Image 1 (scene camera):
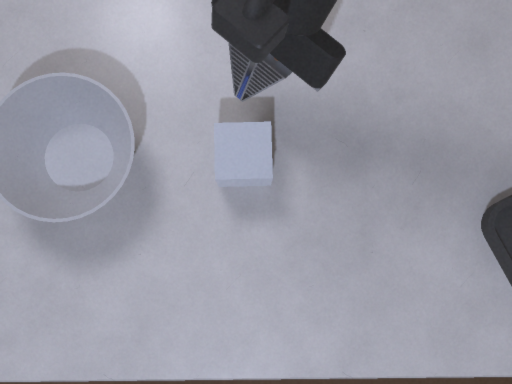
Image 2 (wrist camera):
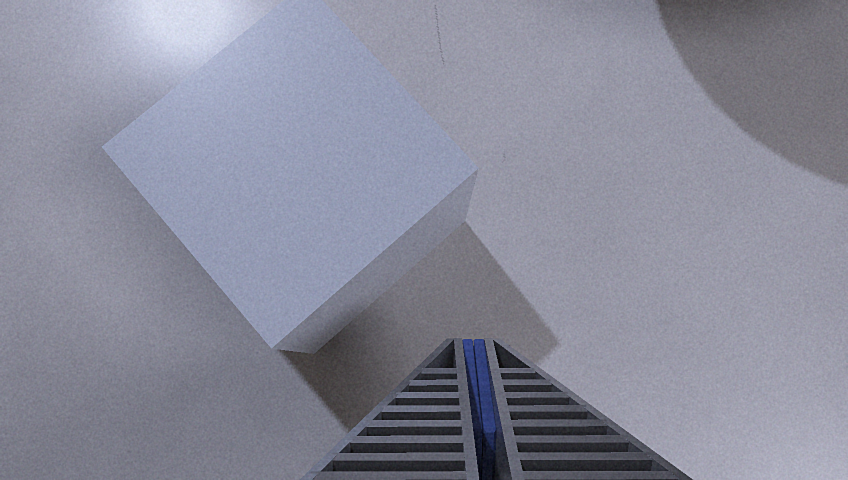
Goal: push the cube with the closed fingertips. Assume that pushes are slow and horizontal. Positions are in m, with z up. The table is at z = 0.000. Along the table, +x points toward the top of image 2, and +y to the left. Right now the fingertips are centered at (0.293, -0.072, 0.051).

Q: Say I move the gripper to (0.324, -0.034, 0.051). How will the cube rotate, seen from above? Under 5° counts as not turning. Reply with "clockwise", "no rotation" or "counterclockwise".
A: clockwise
